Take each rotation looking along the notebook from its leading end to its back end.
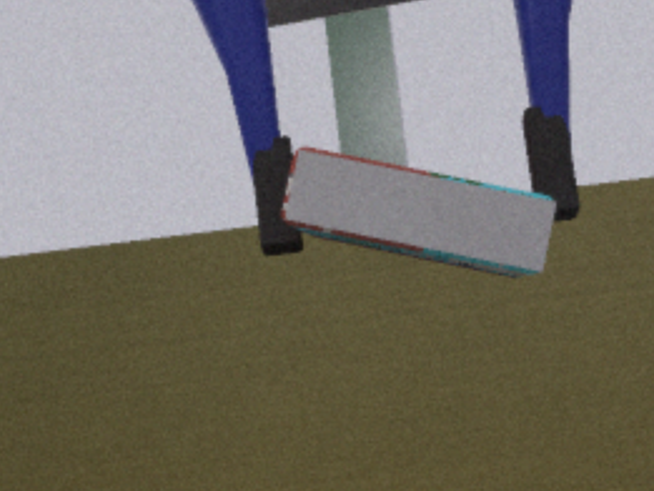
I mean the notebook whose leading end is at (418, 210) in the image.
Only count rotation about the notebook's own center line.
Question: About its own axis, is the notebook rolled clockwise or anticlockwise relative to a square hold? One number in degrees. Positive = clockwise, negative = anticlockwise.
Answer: 18
